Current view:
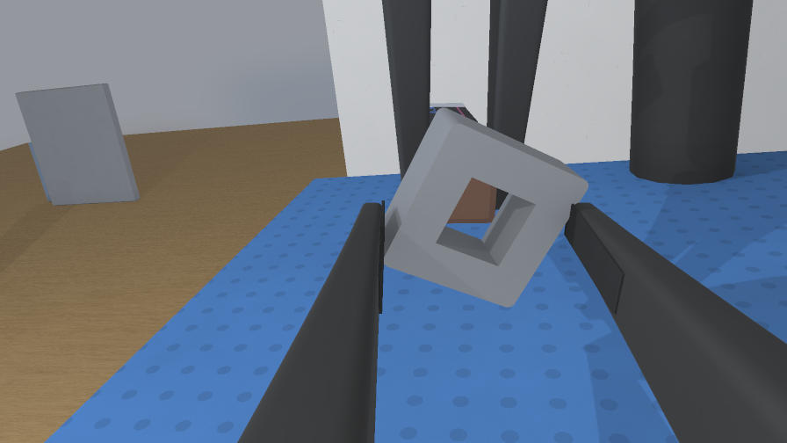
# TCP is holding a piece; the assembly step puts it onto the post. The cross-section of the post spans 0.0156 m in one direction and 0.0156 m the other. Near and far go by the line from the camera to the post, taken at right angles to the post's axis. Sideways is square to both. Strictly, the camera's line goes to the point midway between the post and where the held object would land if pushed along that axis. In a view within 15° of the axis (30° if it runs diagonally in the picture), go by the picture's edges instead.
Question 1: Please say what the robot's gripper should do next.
Tilt the piece's back end 5° left and 8° towards the camera, pivoting on its leading end. Twist it 26° counterclockwise, as seen from its back end. Then slide it straight on.
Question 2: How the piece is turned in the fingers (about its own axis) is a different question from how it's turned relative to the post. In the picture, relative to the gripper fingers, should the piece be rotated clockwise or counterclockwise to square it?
It should be rotated counterclockwise.
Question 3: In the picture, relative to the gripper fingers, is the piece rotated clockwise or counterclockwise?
It's rotated clockwise.
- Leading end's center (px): [469, 199]
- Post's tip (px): [467, 197]
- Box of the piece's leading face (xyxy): [373, 104, 565, 280]
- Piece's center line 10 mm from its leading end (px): [481, 217]
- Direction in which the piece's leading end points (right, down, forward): [-0.16, -0.43, 0.89]
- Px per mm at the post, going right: 4.0
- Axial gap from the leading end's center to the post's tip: 3 mm
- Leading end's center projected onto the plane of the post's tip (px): [467, 195]
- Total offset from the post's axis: 0 mm
